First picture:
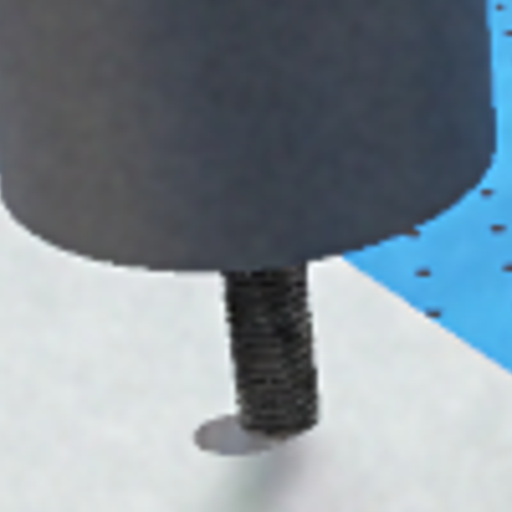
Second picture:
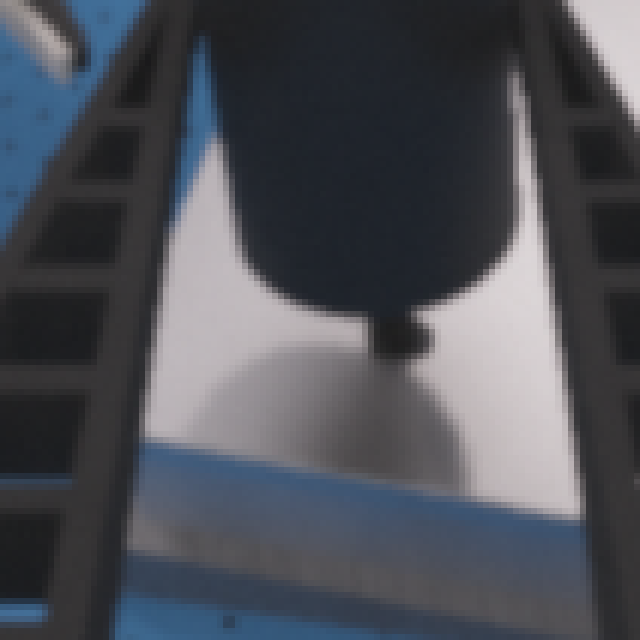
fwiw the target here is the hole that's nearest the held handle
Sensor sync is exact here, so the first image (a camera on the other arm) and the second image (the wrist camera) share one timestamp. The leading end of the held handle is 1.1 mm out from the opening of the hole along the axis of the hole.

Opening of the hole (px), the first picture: [243, 433]
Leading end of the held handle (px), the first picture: [280, 419]
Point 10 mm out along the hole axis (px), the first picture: [231, 304]
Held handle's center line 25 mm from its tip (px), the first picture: [245, 104]
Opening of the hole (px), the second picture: [407, 338]
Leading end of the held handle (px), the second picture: [391, 344]
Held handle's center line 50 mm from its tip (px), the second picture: [356, 14]
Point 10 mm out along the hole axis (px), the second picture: [408, 285]
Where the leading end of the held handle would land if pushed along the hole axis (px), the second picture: [391, 350]
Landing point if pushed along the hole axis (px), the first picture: [281, 433]
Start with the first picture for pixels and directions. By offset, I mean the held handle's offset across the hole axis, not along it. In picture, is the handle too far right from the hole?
Yes
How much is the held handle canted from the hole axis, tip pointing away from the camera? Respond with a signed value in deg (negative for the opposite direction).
7
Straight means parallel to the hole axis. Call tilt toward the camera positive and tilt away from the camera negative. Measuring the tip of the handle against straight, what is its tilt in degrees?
-7°
